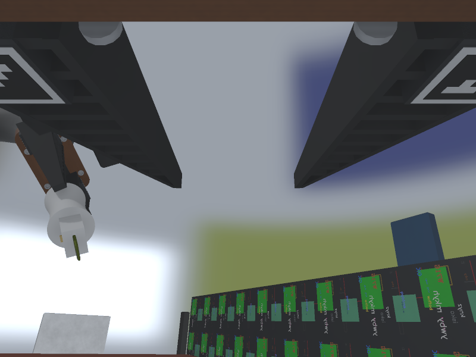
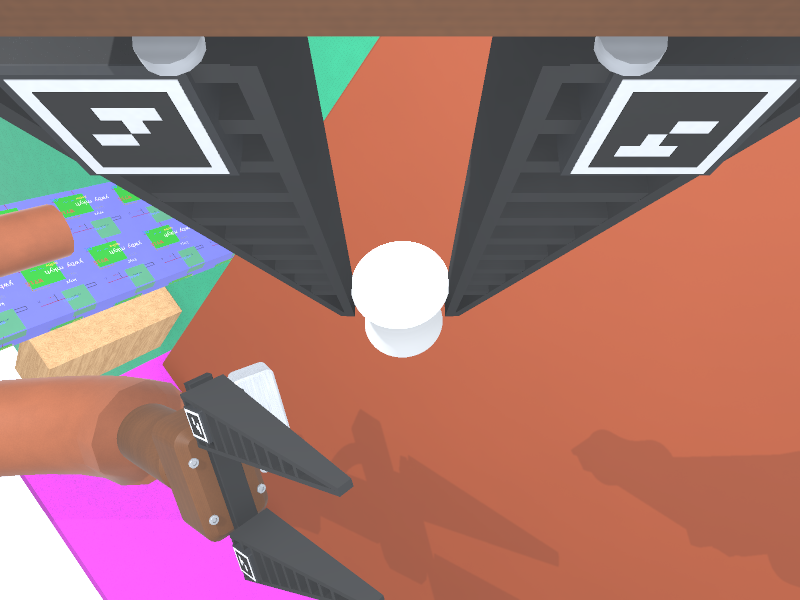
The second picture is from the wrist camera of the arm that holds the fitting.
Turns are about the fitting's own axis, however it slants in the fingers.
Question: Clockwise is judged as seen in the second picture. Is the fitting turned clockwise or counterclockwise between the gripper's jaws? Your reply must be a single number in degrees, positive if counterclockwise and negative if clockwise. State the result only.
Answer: +15.1
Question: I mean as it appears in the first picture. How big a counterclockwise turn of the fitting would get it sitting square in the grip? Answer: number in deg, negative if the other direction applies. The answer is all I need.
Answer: +15.1
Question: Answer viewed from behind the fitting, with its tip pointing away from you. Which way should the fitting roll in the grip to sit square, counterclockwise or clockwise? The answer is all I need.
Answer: Clockwise
